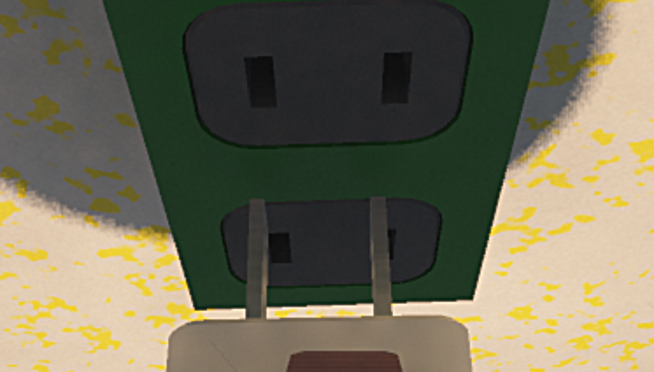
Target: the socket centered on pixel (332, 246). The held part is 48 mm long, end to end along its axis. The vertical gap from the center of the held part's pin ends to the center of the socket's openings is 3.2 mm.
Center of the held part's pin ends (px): (318, 210)
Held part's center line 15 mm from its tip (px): (319, 339)
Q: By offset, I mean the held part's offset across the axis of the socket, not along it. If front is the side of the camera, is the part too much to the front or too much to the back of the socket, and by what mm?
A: Too much to the front, 13.3 mm.
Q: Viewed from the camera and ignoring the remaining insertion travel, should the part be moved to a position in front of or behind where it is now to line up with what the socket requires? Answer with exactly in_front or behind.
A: behind
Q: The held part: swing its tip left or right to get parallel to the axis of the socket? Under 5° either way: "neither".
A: neither
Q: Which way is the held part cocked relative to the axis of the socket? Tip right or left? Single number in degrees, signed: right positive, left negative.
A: 1
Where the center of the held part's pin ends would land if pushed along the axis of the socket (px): (317, 186)
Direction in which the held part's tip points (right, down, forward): [-0.02, -0.83, 0.56]
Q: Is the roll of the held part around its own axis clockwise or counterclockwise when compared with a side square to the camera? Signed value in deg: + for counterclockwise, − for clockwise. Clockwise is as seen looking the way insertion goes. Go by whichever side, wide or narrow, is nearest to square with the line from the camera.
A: 1
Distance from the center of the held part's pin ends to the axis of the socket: 13.4 mm
